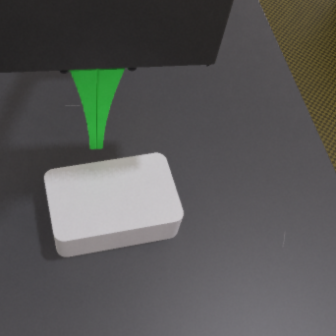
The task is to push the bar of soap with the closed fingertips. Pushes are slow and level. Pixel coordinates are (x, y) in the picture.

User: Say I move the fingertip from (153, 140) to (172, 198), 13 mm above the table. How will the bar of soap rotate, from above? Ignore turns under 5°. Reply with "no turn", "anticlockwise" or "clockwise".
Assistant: clockwise
